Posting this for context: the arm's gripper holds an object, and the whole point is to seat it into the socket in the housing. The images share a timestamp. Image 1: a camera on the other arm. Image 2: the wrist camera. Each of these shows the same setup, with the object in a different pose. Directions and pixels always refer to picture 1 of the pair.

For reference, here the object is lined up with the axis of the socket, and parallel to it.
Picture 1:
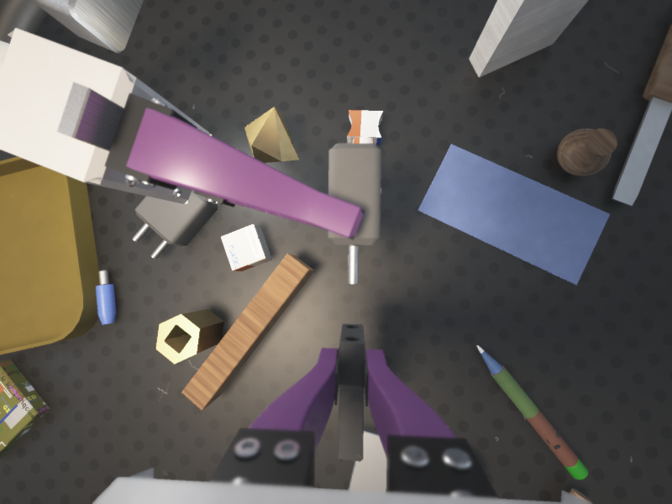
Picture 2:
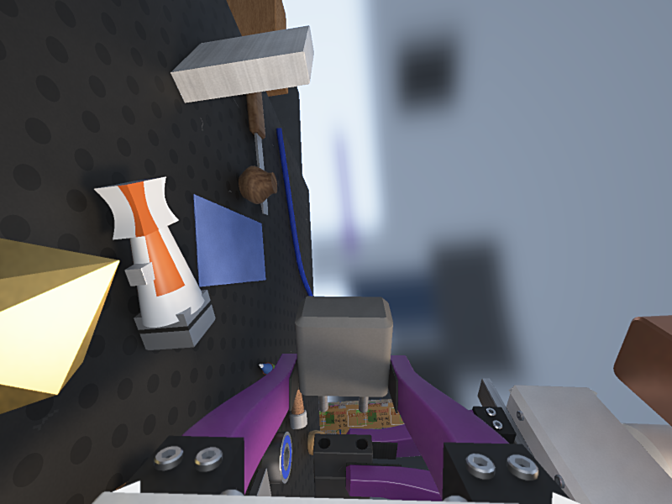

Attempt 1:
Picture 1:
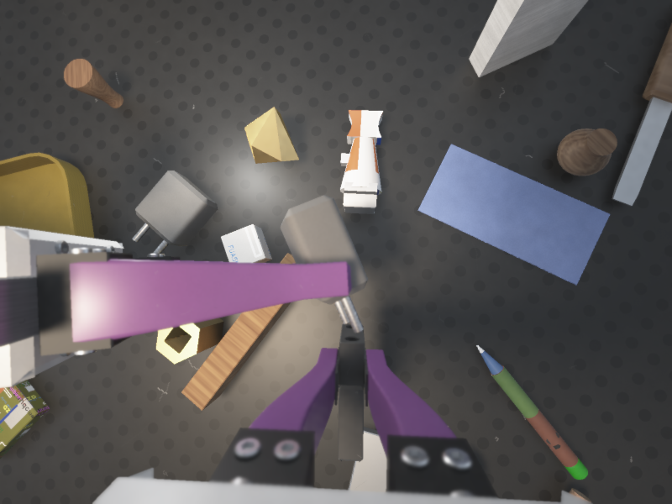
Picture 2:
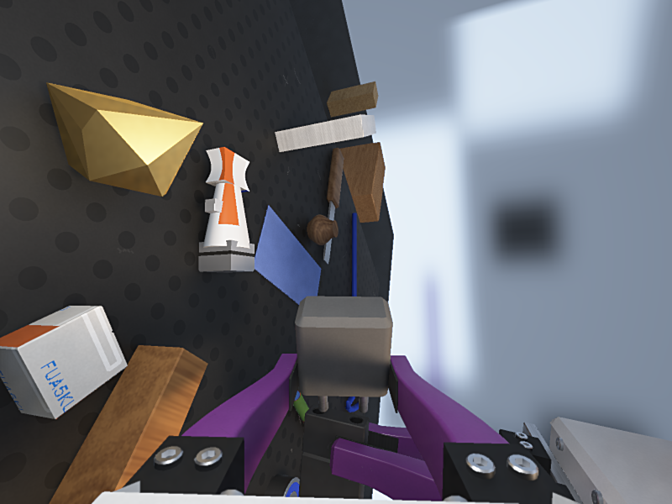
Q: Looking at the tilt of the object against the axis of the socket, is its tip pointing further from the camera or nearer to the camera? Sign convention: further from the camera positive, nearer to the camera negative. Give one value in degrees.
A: +3

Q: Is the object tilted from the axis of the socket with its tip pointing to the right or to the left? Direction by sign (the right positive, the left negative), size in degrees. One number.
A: +24
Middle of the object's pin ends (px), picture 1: [352, 326]
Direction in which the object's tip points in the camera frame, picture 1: [0.39, 0.92, 0.06]
